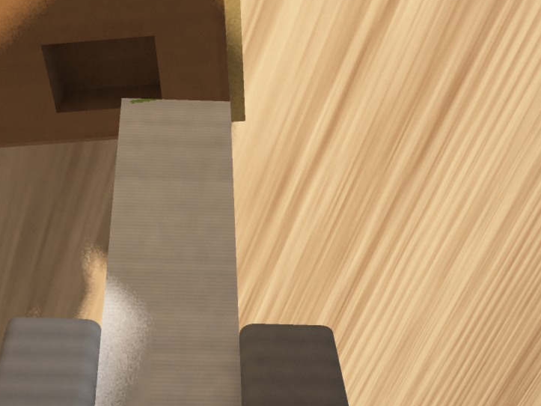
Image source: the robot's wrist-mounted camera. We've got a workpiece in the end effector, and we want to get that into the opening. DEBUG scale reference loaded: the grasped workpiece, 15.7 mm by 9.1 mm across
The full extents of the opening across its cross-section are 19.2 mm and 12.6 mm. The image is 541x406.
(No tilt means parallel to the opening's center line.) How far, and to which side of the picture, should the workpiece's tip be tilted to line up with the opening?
4° to the right
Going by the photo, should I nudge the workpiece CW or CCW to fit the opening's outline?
Nudge it 7° CCW.
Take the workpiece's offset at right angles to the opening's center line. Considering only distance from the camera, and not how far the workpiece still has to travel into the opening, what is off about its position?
It is too close to the camera
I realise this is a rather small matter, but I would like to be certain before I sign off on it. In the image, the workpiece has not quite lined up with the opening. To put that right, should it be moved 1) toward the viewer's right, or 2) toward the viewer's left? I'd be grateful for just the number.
2
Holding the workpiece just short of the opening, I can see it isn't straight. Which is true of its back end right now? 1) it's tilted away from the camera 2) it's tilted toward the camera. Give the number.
1
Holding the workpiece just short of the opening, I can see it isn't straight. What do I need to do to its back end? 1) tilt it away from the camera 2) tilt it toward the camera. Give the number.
2
